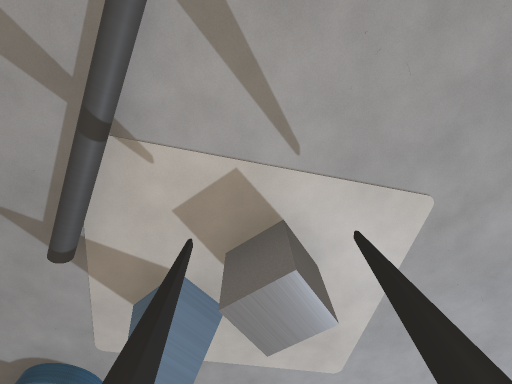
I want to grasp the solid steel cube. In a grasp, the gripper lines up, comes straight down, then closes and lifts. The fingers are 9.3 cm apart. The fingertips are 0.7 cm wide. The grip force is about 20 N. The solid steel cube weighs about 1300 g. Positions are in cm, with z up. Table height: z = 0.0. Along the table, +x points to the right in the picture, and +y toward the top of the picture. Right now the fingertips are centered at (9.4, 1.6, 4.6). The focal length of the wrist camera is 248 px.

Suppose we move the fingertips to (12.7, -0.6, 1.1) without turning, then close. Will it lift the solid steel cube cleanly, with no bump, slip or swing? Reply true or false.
false
